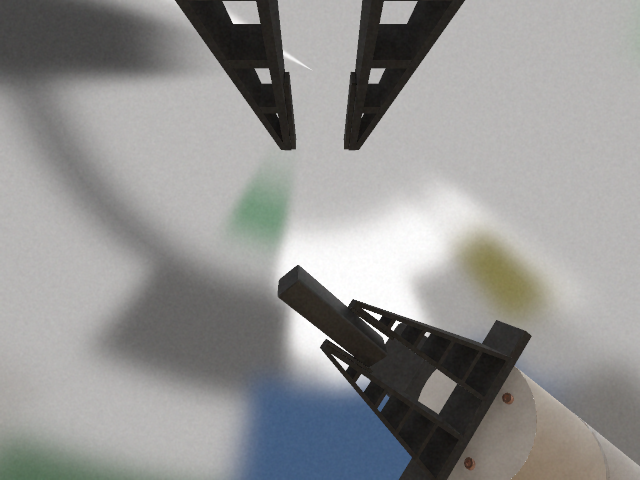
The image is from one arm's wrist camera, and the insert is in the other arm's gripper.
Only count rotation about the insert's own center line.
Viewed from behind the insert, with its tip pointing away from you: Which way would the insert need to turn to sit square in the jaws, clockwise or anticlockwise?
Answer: clockwise
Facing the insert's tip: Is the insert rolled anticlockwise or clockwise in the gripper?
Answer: clockwise
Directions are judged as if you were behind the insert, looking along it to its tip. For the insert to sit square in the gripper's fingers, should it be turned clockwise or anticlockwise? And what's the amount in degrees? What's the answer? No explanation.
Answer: 28° clockwise
